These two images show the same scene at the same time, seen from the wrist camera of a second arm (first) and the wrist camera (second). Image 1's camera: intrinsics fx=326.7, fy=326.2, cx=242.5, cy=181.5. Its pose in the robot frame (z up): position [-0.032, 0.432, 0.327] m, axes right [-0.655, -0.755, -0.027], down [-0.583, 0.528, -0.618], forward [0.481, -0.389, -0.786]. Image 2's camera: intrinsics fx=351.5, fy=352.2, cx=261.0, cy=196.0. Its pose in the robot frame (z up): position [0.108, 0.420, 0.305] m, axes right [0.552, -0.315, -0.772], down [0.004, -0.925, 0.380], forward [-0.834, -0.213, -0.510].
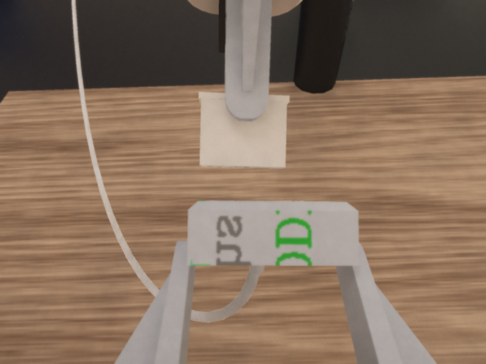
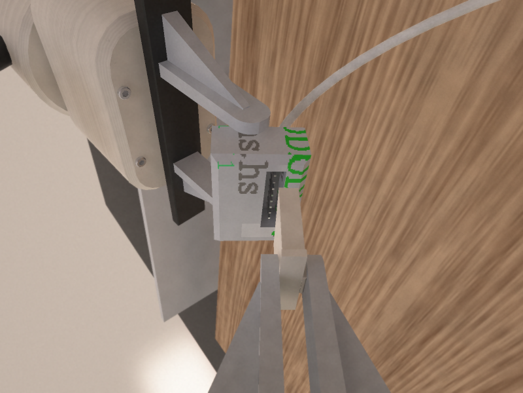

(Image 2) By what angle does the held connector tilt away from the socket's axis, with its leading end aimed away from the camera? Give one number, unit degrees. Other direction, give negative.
0
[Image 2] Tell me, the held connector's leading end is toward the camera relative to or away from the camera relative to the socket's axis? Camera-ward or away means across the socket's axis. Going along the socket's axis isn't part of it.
Toward
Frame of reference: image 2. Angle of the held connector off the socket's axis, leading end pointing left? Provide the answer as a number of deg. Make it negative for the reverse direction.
-3
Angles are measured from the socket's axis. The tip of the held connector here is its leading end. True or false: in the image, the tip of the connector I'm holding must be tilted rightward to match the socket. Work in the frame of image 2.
False
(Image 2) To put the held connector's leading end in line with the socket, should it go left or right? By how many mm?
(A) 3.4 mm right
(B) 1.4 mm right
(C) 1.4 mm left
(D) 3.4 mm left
D
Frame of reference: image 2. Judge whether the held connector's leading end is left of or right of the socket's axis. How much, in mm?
Right, 3.4 mm
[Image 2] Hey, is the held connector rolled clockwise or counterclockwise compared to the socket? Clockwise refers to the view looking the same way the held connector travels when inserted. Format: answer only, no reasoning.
Counterclockwise
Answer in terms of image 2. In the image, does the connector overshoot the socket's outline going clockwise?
No.
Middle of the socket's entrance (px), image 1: [257, 200]
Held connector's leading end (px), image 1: [242, 167]
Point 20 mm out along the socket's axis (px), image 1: [257, 137]
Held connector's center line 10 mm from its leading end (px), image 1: [243, 136]
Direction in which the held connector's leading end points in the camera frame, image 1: [-0.02, 1.00, 0.01]
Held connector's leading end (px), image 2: [284, 217]
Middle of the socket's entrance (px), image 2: [272, 201]
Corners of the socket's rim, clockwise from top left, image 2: [266, 171], [286, 171], [277, 227], [260, 227]
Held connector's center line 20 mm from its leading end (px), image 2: [288, 276]
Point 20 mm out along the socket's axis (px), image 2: [277, 251]
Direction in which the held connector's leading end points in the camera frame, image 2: [0.00, -0.74, 0.67]
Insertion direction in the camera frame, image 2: [-0.06, -0.73, 0.68]
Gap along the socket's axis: 10.7 mm
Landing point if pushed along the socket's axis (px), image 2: [281, 192]
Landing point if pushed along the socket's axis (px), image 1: [242, 200]
